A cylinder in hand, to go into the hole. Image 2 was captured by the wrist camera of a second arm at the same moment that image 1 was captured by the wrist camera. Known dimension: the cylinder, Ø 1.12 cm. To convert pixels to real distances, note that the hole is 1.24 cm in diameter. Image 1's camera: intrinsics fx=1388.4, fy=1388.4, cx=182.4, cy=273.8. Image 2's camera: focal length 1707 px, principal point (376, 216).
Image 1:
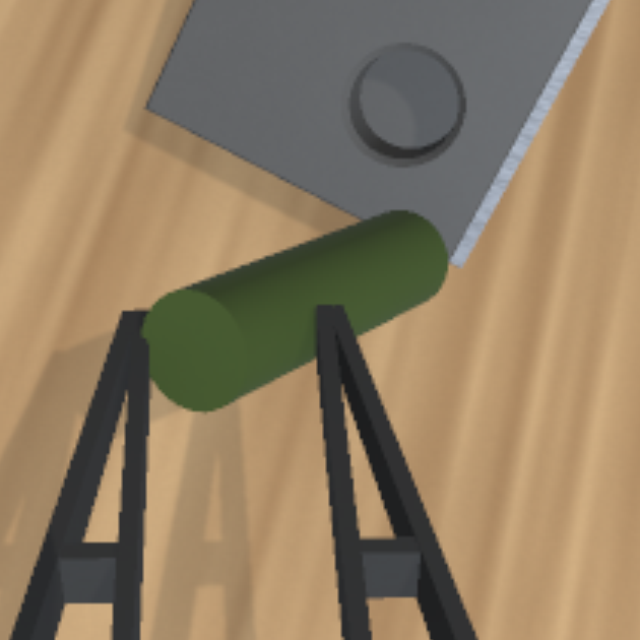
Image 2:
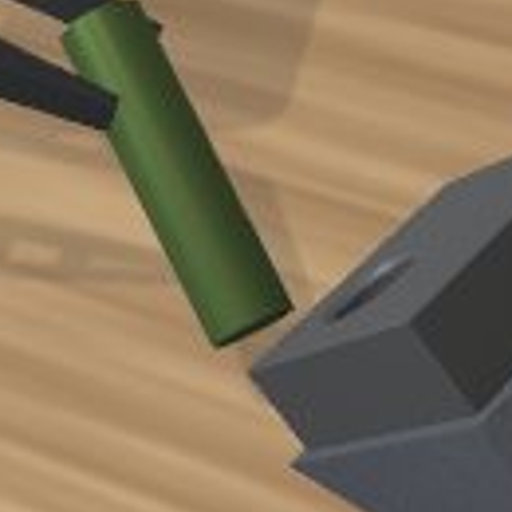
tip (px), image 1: (402, 258)
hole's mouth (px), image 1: (402, 105)
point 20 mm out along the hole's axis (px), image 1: (383, 124)
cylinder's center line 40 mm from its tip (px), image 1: (213, 342)
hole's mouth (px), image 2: (371, 285)
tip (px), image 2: (253, 328)
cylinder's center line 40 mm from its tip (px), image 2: (111, 45)
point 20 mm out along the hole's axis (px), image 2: (268, 150)
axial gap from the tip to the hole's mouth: 3 mm
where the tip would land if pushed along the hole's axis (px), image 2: (268, 346)
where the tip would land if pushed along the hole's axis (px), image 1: (404, 253)
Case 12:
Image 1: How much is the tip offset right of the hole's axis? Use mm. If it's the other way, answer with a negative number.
1
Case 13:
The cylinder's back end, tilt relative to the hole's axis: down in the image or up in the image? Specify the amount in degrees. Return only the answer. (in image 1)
down, 1 degree
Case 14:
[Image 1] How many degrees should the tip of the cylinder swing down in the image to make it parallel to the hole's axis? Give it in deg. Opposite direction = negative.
1
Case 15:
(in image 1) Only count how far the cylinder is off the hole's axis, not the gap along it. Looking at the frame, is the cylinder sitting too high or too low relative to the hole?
Too low
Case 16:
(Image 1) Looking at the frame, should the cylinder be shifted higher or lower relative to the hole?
Higher
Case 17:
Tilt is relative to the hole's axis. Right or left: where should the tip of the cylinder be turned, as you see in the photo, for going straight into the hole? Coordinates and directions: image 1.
left
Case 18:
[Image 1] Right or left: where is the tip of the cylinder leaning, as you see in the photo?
right
